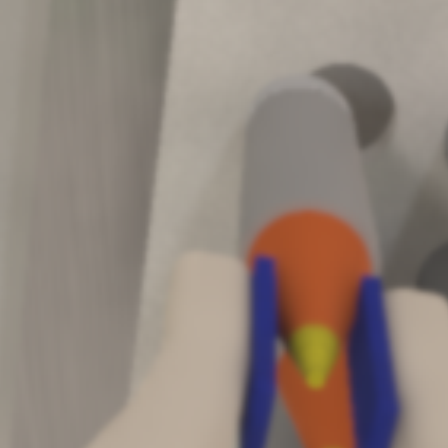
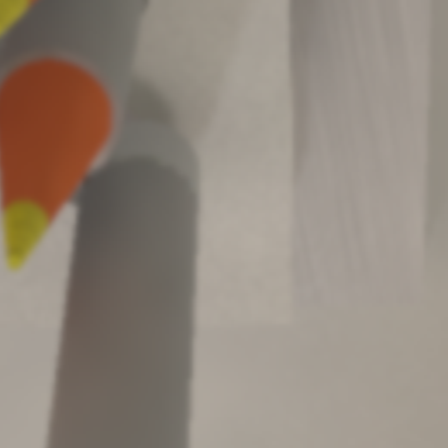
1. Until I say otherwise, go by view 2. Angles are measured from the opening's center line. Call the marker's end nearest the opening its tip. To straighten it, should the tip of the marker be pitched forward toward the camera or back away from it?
The tip should be pitched back away from the camera.

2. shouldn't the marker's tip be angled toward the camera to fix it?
no

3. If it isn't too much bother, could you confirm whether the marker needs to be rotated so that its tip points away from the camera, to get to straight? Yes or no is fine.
Yes

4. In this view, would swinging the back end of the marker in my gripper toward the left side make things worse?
No

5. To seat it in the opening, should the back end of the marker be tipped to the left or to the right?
left

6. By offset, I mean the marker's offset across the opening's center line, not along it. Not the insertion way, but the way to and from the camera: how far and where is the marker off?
1.9 mm too close to the camera

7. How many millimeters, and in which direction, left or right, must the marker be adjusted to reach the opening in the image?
5.1 mm, left

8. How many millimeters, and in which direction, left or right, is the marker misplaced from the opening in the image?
5.1 mm, right
